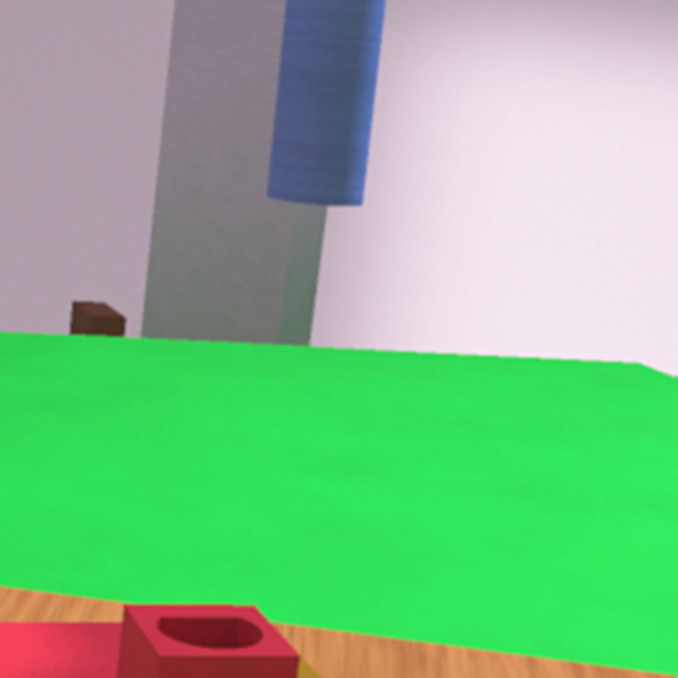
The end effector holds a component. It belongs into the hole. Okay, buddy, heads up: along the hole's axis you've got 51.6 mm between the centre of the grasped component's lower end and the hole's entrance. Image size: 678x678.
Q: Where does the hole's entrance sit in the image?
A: (209, 629)
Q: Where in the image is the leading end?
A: (314, 200)
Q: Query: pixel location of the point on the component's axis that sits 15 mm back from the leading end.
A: (328, 72)
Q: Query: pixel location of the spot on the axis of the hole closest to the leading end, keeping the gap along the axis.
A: (260, 203)
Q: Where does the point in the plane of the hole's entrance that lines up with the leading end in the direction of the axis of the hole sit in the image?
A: (262, 603)
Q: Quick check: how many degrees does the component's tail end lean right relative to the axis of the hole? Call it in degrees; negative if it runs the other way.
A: -1
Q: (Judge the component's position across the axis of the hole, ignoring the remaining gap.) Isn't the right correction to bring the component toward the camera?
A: Yes
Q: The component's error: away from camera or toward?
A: Away from the camera.
